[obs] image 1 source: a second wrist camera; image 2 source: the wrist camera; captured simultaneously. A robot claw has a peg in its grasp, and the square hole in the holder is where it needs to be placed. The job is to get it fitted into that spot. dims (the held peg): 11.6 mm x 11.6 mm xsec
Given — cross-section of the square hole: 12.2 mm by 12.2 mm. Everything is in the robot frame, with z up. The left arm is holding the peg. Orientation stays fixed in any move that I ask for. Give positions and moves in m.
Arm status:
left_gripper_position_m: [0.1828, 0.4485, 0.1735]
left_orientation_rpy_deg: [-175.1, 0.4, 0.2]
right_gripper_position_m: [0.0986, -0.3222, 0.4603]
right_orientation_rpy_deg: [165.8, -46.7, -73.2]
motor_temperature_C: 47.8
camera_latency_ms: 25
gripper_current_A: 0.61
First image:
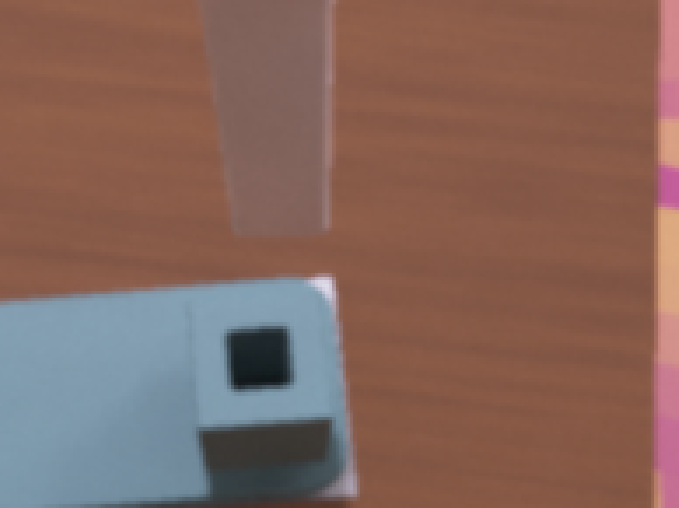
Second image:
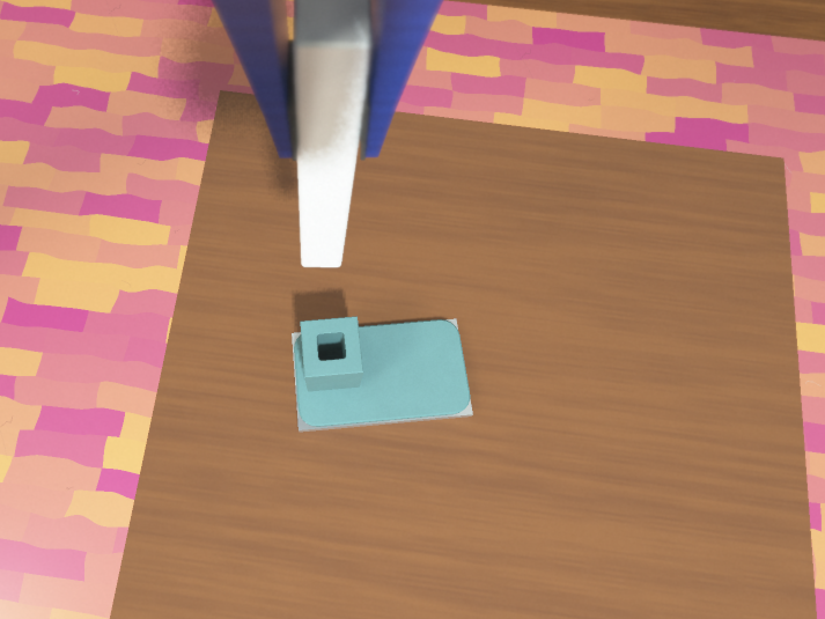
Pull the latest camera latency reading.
25 ms
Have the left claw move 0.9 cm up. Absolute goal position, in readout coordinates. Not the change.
[0.1828, 0.4485, 0.1825]
